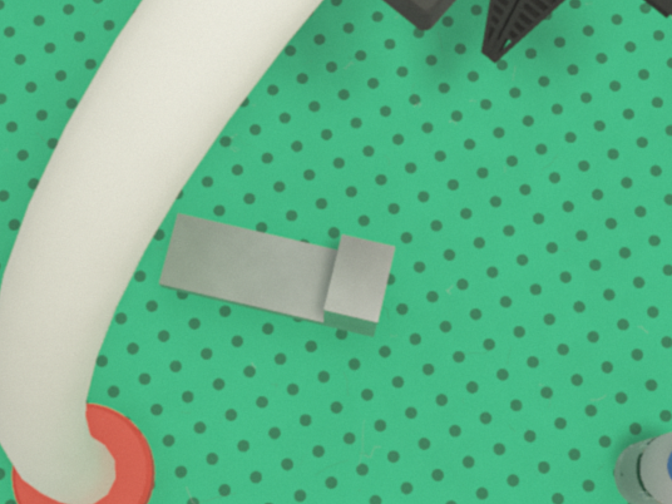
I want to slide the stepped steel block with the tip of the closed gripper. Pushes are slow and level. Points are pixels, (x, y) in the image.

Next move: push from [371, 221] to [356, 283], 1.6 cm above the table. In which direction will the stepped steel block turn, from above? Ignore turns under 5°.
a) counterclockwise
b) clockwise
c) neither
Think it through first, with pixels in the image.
In the image, it goes mostly down.
The center of mass is at [313, 279].
The push's line passes right of the center of mass.
Pushing down, right of the center of mass, turns it clockwise.
Answer: b
